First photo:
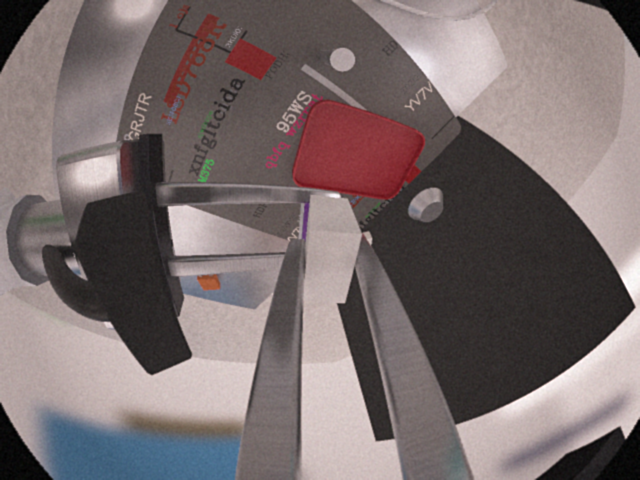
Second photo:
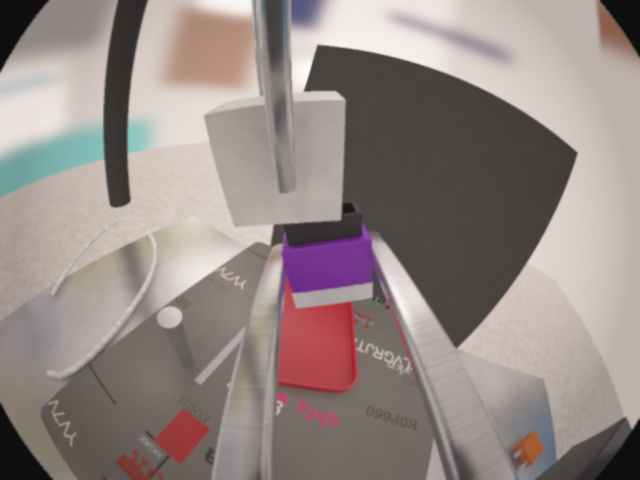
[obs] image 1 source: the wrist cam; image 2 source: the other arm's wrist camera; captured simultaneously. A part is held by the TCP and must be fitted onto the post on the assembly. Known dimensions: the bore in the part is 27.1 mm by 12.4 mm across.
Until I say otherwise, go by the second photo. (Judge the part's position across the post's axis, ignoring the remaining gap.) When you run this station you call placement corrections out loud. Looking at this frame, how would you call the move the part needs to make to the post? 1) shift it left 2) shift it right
2
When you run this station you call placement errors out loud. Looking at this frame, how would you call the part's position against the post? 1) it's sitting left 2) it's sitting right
1
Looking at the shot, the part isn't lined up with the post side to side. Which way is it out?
Left
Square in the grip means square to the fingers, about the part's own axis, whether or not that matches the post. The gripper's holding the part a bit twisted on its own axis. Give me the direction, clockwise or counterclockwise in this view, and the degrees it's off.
Clockwise, 12.9°
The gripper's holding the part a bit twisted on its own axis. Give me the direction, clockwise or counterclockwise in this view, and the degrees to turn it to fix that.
Counterclockwise, 12.9°
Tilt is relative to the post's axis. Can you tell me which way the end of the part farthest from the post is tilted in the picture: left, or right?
Right
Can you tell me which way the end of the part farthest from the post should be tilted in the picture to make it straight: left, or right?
Left
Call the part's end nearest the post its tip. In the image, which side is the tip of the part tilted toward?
Left
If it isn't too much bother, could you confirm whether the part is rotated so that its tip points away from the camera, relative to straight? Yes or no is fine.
Yes
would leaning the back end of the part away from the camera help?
yes
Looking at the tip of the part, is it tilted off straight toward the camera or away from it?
Away
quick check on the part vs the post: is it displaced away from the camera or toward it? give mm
toward the camera, 5.0 mm
